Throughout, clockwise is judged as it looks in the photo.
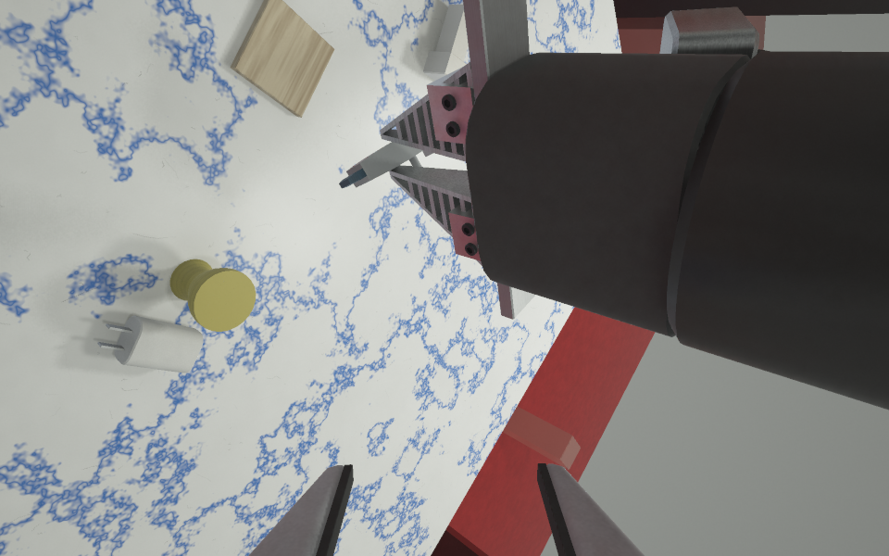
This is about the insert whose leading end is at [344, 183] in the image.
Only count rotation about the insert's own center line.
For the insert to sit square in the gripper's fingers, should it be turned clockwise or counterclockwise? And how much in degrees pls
26° clockwise
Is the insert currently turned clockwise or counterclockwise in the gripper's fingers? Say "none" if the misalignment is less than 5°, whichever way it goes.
counterclockwise
